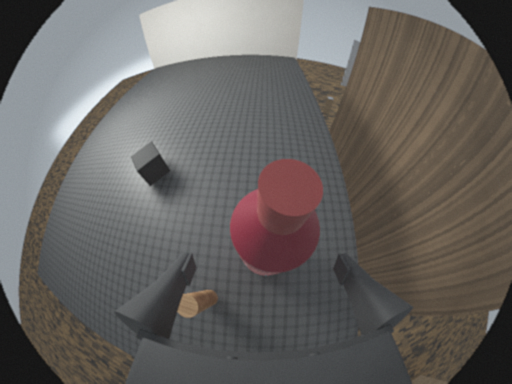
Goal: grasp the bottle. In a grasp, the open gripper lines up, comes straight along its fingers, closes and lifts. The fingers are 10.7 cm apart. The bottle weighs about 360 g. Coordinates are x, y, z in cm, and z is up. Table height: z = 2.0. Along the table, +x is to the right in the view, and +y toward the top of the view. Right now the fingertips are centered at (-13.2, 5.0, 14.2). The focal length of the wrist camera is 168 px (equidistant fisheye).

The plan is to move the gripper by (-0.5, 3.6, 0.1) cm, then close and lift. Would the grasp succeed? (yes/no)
yes

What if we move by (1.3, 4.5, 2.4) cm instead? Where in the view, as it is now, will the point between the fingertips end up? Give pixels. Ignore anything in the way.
(286, 194)

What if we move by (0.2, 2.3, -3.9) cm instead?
(265, 245)

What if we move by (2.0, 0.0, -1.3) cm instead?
(290, 265)

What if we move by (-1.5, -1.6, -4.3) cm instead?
(248, 285)
